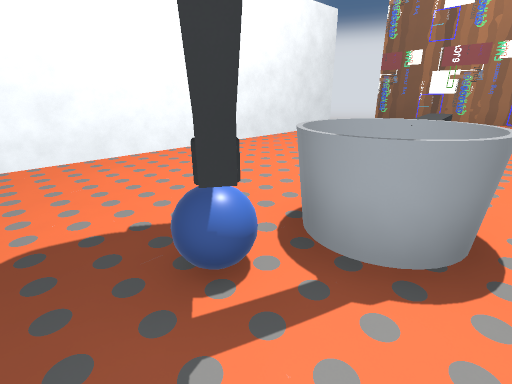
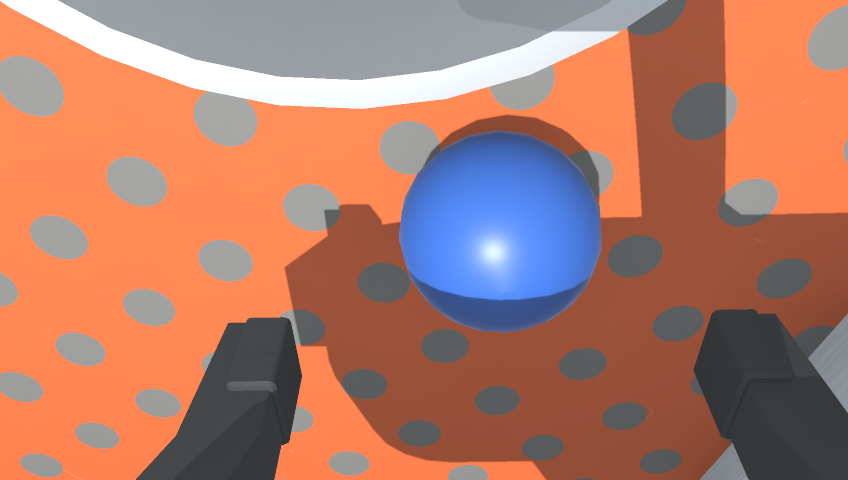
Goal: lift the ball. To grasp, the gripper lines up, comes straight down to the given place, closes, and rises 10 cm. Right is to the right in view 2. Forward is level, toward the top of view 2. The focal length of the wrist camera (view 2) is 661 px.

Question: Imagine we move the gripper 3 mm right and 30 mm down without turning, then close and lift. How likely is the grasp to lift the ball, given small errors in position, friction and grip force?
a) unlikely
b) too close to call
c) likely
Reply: c

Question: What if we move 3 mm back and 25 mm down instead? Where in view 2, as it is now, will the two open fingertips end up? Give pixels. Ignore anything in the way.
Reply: (317, 268) and (657, 262)

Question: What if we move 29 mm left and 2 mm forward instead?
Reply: (127, 340) and (532, 334)

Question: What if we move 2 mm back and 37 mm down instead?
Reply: (324, 230) and (642, 223)

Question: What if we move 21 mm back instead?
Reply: (309, 424) and (672, 419)

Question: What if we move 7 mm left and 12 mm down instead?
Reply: (268, 299) and (639, 292)

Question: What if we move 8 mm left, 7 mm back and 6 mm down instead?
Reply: (262, 349) and (636, 342)
